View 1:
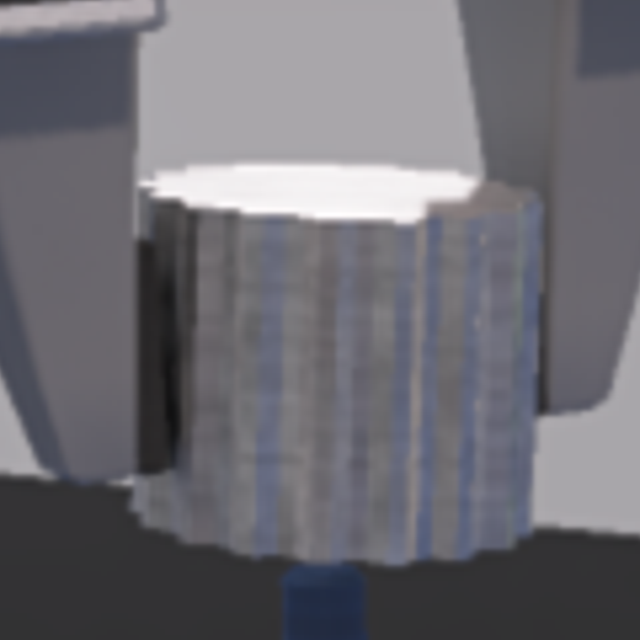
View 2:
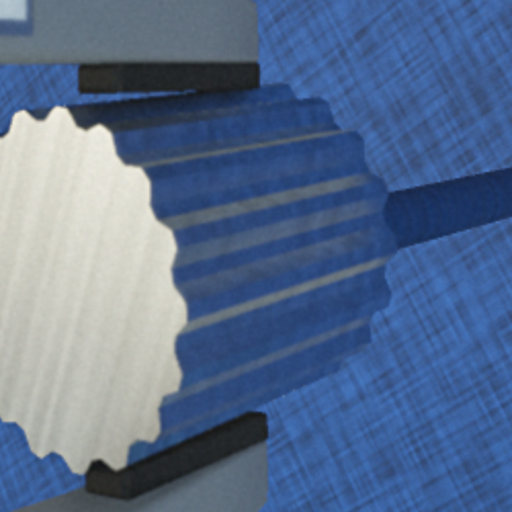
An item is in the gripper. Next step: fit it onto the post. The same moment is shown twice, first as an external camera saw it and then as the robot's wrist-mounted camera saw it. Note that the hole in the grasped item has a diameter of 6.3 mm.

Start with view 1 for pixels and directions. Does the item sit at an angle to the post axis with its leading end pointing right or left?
Left

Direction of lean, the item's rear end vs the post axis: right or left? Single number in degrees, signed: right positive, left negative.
3
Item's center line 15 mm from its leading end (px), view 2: (149, 266)
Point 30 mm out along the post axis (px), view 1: (309, 156)
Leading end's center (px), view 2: (279, 231)
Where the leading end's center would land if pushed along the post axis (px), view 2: (309, 224)
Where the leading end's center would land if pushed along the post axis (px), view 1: (332, 577)

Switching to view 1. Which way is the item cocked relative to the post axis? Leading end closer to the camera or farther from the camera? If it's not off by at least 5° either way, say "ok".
ok
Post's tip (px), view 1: (322, 568)

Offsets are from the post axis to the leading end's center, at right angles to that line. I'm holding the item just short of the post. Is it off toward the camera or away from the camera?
It's off toward the camera.
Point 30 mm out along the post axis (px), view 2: (70, 299)
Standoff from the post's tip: 4.4 mm
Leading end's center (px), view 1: (330, 516)
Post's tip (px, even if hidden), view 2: (333, 235)

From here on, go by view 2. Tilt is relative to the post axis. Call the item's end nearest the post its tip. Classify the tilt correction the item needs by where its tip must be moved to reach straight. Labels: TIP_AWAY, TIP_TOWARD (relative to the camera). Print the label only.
TIP_AWAY
